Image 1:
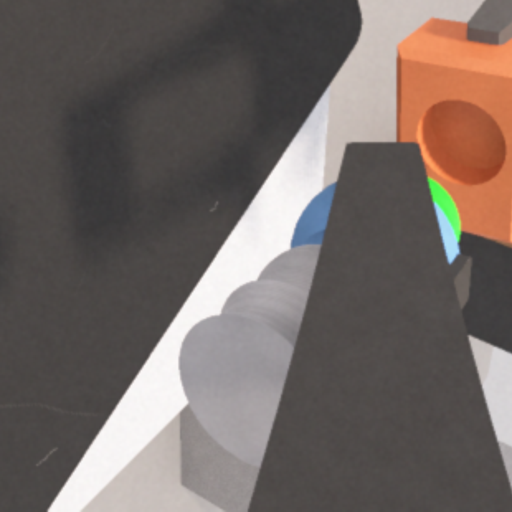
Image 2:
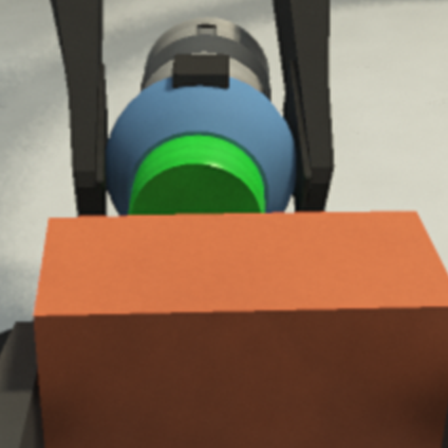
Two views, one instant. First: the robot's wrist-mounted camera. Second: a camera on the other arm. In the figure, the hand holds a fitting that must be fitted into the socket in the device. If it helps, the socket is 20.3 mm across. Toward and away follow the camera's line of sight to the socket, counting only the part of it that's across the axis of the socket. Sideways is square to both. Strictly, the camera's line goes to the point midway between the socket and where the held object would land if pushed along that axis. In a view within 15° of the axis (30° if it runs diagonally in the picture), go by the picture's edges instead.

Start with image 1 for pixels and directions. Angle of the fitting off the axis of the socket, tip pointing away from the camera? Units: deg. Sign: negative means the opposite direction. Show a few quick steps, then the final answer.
Tip at (413, 216)
50 mm back along its center line: (275, 367)
If it were straight, that would be at (275, 391)
The difference has a component of 16.7 px towards the camera
At about 4.49 px/mm, that's 16.7 / 4.49 = 3.7 mm
Its back end leans asin(3.7 / 50) = 4° that way, so its tip points away from the camera
Answer: 4
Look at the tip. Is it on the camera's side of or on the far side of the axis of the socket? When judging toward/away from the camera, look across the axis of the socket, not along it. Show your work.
Image 1: tip at (413, 216), socket at (460, 143)
Image 2: tip at (196, 222), socket at (246, 307)
Let g be the gap along the axis, d the offset away from image 1's camera, and s the offset to the right in image 1
s ≈ 1.9 mm
In image 1 it looks 16.7 mm out along the axis: 0.55 g + 0.83 d - 0.01 s = 16.7
In image 2 it looks 13.2 mm out along the axis: 0.56 g - 0.31 d + 0.77 s = 13.2
Solving: g = 23.5 mm, d = 4.6 mm
Answer: far side
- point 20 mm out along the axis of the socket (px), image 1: (424, 187)
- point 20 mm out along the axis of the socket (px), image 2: (233, 227)
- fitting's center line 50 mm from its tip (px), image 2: (205, 90)
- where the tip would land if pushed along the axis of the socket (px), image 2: (205, 313)
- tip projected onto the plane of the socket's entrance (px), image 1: (456, 162)
